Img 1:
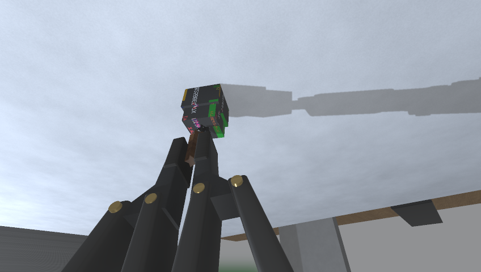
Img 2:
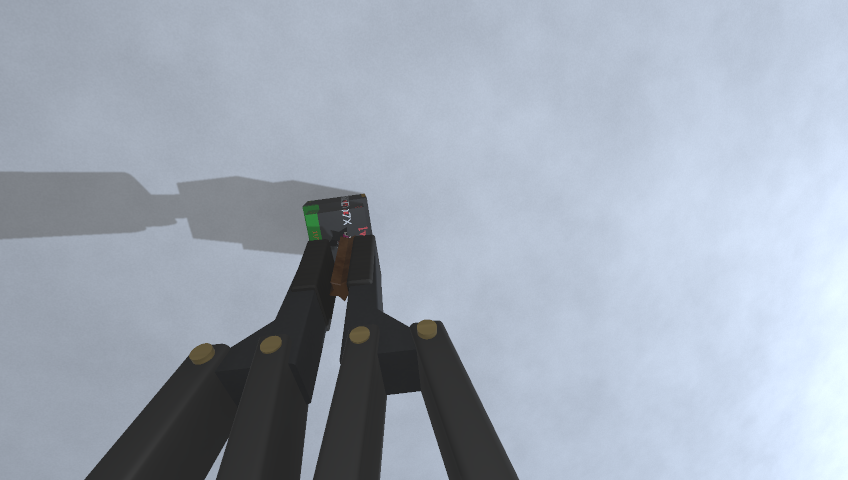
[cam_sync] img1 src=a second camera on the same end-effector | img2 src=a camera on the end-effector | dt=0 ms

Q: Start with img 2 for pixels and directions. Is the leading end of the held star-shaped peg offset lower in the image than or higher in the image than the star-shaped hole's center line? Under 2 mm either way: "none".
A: none

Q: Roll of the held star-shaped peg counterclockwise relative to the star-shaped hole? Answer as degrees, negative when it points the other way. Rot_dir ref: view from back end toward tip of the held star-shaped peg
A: 0.0

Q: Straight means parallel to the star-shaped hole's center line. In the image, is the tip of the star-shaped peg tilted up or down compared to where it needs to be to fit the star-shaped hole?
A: up

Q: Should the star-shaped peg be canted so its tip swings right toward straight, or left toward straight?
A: Left
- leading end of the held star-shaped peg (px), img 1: (197, 134)
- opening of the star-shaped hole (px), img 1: (204, 129)
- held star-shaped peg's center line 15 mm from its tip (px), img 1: (195, 148)
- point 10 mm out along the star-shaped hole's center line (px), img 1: (202, 141)
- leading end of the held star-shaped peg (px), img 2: (350, 243)
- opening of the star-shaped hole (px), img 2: (340, 239)
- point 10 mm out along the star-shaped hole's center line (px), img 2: (339, 245)
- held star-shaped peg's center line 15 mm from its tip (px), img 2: (345, 267)
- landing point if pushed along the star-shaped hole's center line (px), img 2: (349, 240)
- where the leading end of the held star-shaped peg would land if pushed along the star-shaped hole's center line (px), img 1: (198, 129)

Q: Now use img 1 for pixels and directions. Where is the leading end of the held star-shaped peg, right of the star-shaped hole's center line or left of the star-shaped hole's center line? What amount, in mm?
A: 3.7 mm left

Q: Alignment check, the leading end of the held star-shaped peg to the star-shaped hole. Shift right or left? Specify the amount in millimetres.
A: 3.7 mm right
